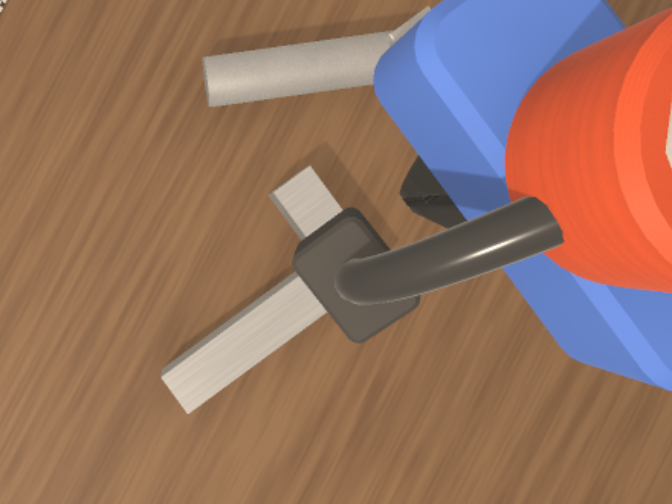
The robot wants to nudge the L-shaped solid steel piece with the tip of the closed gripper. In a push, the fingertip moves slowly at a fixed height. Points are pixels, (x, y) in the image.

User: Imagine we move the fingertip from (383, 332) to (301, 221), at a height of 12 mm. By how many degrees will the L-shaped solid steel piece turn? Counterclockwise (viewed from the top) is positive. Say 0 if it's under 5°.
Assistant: 36

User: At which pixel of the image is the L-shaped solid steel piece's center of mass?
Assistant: (281, 293)

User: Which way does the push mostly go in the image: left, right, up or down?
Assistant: up
